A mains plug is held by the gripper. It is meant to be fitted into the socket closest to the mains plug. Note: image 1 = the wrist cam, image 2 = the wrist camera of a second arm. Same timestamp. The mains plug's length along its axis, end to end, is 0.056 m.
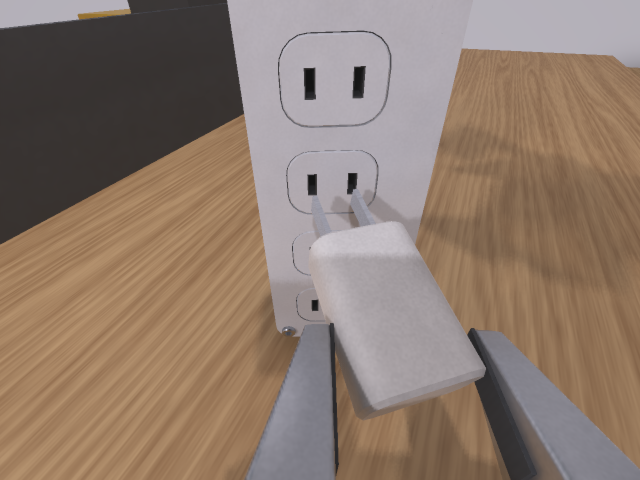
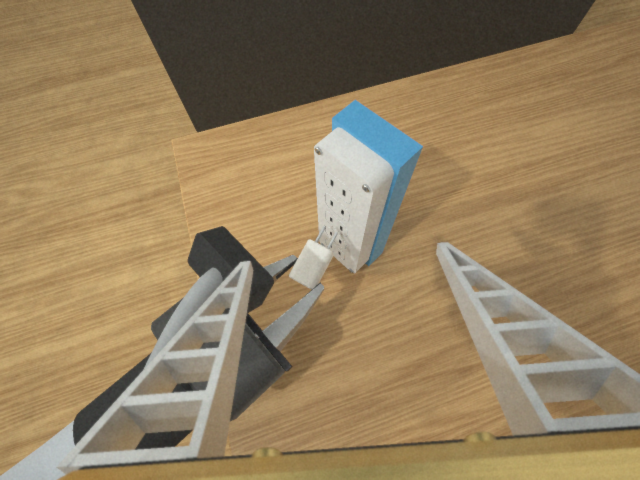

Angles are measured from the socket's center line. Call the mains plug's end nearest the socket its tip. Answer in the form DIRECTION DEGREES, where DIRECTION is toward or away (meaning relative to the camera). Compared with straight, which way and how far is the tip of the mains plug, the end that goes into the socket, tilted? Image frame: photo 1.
toward 17
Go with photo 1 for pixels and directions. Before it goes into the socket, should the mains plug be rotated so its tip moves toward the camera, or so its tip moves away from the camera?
It should be rotated so its tip moves away from the camera.
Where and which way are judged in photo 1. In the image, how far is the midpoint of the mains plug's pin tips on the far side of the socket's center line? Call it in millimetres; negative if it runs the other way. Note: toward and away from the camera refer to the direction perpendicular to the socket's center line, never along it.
+0.9
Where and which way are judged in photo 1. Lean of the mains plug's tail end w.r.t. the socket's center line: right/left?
Right
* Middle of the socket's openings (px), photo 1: (332, 184)
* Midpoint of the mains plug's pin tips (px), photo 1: (333, 199)
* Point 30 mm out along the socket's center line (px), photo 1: (340, 247)
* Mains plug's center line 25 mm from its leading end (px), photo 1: (364, 268)
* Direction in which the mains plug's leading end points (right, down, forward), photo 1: [-0.27, -0.77, 0.58]
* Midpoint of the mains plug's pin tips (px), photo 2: (331, 229)
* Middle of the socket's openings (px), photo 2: (336, 224)
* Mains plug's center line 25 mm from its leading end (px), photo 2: (317, 253)
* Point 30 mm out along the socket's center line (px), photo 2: (313, 245)
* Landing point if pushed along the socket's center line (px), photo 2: (336, 224)
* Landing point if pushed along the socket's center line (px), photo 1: (332, 187)
